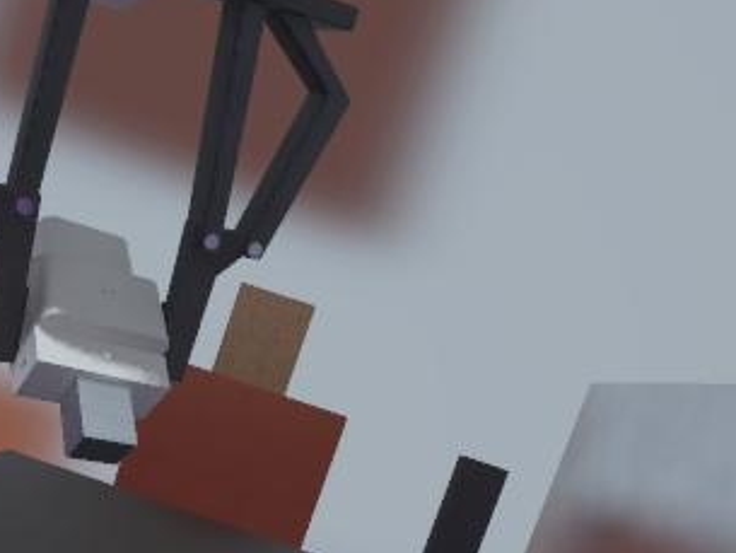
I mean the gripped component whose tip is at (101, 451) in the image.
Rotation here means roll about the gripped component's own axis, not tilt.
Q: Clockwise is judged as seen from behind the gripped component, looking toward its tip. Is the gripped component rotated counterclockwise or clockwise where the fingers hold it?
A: Counterclockwise
